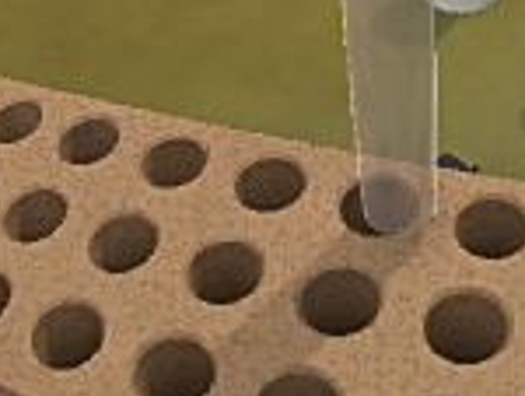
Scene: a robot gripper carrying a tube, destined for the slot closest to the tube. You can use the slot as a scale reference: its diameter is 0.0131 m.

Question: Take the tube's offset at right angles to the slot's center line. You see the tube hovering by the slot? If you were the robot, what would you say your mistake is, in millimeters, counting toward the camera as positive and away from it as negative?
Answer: +4.0 mm

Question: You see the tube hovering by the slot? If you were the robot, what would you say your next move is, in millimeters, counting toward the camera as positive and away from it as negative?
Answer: -4.0 mm

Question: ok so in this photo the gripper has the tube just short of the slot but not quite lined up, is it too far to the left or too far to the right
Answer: too far to the right

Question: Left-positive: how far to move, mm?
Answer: 3.8 mm

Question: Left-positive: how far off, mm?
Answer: -3.8 mm
